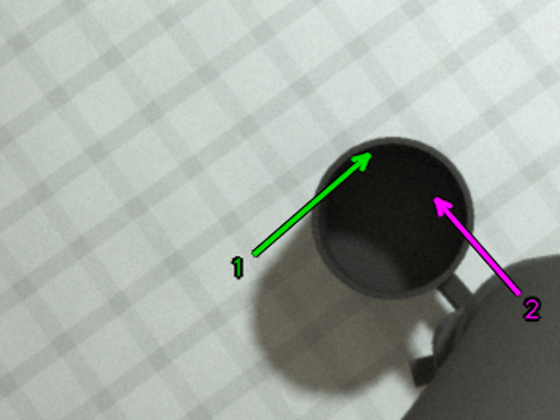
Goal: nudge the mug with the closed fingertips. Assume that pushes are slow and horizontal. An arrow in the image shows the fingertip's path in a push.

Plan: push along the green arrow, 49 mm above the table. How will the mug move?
It slides, and turns clockwise by about 55° (seen from above).
